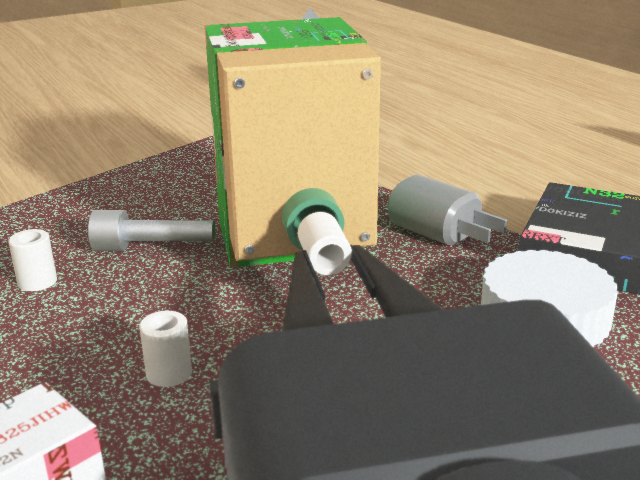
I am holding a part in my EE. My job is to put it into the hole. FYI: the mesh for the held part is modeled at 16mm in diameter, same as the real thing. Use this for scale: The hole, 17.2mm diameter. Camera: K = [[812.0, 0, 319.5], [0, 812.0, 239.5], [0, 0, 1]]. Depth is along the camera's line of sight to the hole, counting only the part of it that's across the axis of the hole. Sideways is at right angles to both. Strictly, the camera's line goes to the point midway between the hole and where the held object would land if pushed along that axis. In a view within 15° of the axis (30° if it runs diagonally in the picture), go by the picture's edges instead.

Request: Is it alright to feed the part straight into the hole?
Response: Yes. It's lined up and straight, so guide it straight in.

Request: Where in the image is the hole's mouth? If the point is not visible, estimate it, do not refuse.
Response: (315, 225)

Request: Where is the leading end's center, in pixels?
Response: (318, 231)

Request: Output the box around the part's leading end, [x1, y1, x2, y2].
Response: [297, 212, 338, 249]

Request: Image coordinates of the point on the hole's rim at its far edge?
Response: (324, 243)

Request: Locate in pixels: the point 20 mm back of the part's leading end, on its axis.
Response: (329, 255)

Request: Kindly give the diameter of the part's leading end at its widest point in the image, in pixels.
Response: 42 px

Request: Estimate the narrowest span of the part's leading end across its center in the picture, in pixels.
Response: 36 px

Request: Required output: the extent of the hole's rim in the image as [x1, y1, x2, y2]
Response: [294, 205, 337, 245]

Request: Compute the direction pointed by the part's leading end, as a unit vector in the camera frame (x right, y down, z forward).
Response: [-0.21, -0.44, 0.87]

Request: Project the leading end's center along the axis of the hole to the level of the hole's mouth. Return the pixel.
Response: (315, 225)
